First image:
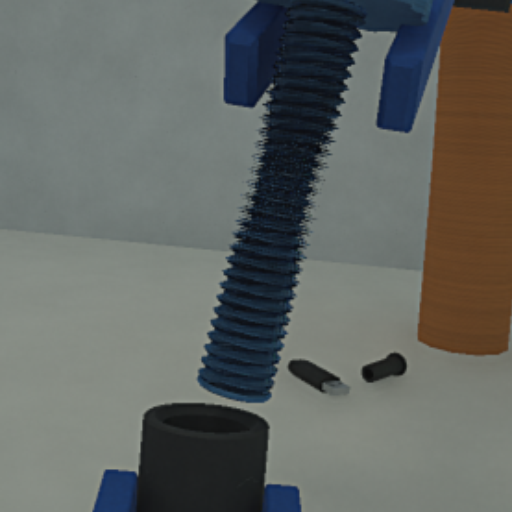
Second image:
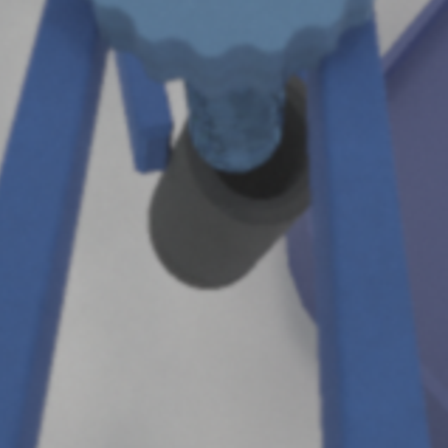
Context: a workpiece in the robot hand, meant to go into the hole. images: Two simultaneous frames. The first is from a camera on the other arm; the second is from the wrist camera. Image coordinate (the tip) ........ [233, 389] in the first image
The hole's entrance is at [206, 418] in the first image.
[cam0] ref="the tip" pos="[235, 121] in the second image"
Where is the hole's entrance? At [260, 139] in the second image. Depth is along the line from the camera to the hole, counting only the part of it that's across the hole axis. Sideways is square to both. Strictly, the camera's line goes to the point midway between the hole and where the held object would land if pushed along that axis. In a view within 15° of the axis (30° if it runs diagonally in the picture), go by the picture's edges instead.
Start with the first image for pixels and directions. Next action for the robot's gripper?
Tilt the workpiece's tail end 9 degrees left and 3 degrees away from the camera, pivoting on its tip. Move the workpiece 4 mm left and 2 mm away from the camera. Then slide it straight in.
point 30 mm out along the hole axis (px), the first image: [222, 223]
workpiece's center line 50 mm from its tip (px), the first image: [313, 65]
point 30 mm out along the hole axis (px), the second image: [305, 70]
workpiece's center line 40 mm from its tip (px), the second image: [232, 6]
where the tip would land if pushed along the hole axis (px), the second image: [230, 131]
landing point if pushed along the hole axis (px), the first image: [230, 422]
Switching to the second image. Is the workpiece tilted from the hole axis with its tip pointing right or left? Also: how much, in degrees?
right, 8 degrees
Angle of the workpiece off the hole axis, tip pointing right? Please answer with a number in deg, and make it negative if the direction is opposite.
8
